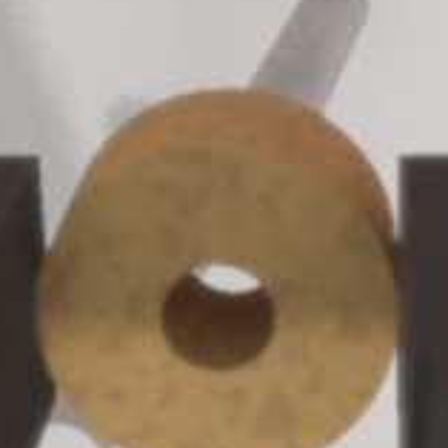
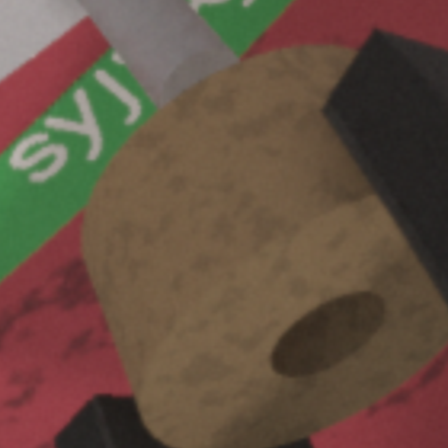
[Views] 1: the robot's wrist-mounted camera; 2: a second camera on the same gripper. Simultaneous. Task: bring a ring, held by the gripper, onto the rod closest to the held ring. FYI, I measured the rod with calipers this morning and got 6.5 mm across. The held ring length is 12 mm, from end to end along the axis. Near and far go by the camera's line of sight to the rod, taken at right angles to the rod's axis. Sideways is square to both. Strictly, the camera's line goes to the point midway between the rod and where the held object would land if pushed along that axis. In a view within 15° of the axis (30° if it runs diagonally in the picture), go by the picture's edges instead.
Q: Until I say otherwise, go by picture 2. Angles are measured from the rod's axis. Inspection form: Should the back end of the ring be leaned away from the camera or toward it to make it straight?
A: The back end should be leaned 5° toward the camera.

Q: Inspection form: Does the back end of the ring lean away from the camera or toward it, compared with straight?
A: The back end leans 5° away from the camera.

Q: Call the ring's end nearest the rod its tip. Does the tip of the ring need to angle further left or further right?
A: Further left

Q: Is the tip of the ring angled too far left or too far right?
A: Too far right

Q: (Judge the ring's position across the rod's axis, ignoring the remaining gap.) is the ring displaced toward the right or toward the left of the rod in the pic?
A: toward the left

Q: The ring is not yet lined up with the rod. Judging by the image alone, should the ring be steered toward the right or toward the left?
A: Toward the right

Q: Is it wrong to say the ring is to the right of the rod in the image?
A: Yes
